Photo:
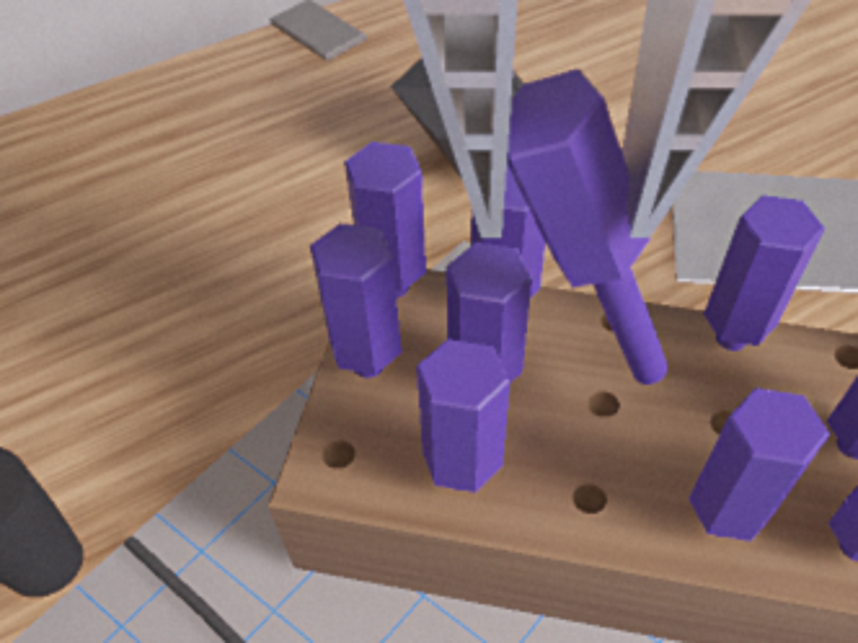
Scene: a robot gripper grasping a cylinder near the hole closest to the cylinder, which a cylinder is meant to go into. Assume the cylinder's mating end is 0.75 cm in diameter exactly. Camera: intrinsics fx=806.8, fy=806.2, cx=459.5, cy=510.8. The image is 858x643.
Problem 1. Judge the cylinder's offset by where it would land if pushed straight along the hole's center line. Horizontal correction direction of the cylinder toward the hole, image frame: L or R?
L
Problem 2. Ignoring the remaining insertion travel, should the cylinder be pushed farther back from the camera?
Yes.
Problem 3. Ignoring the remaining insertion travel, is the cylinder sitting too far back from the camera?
No.
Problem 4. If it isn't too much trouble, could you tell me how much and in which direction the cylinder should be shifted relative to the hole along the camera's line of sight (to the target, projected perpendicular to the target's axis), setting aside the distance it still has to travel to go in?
2.1 mm away from the camera
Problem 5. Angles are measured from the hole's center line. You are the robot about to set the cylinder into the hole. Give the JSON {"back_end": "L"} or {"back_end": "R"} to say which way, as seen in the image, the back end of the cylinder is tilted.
{"back_end": "L"}
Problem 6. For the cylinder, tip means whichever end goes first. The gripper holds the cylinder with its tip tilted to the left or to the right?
The tip is tilted to the right.
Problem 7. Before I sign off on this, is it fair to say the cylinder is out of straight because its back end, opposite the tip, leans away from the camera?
No
